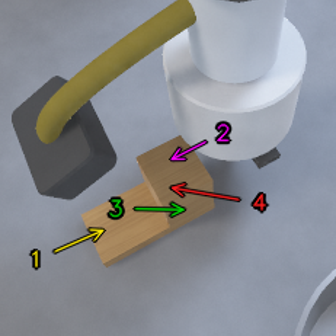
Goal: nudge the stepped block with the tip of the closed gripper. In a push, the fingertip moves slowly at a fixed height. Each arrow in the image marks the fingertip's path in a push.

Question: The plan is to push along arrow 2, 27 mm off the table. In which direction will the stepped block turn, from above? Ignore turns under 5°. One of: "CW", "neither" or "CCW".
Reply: CCW
